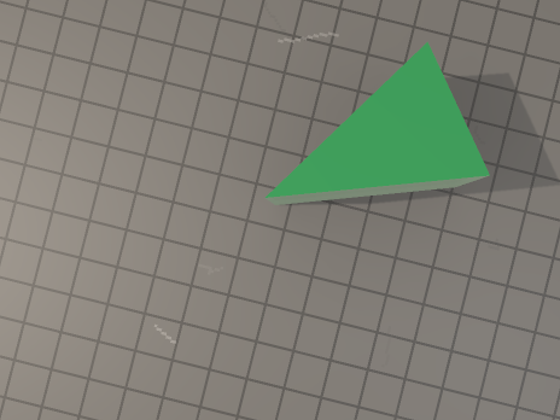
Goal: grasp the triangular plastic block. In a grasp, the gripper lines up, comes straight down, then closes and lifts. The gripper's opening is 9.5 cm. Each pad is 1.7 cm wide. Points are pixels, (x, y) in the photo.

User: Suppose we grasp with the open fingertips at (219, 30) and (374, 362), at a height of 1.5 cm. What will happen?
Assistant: It's held firmly, and lifts cleanly.
